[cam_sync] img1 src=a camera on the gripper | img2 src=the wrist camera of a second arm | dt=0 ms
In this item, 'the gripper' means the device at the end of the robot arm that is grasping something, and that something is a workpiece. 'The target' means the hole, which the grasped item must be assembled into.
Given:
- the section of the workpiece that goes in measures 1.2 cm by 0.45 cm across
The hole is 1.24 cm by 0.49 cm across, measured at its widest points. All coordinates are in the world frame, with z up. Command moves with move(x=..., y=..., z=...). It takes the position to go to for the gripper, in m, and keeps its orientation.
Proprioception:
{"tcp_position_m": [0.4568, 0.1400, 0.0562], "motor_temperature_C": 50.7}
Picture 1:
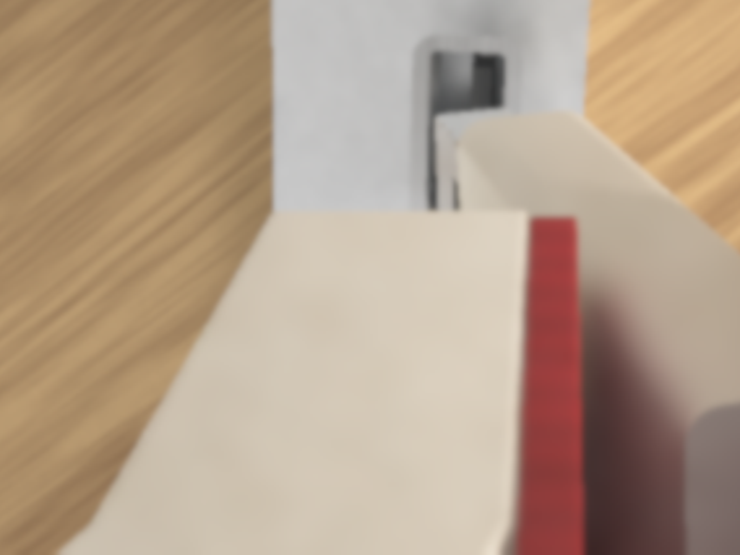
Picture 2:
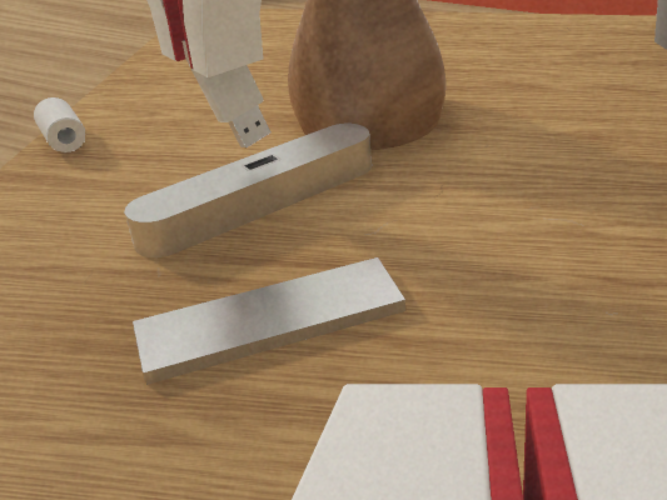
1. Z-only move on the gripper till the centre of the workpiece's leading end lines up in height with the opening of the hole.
move(x=0.4568, y=0.1400, z=0.0471)
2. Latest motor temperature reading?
50.7 C
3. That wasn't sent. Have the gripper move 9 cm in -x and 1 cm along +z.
move(x=0.3668, y=0.1400, z=0.0662)
